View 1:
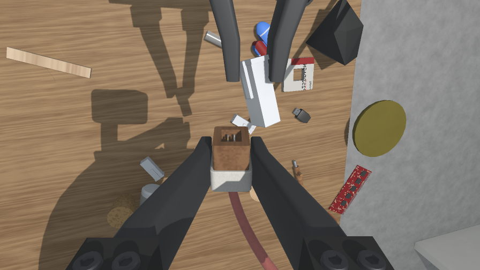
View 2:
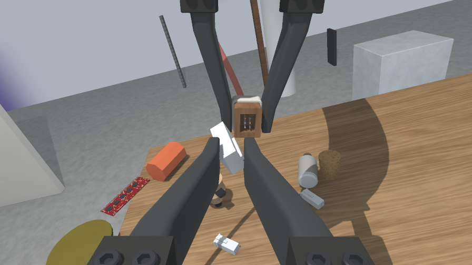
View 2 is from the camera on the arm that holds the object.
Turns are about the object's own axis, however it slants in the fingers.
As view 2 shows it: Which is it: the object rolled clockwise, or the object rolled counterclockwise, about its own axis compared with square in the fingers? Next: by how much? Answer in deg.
Counterclockwise, 29°
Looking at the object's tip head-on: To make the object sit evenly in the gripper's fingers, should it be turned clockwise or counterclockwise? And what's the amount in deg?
Counterclockwise, 29°
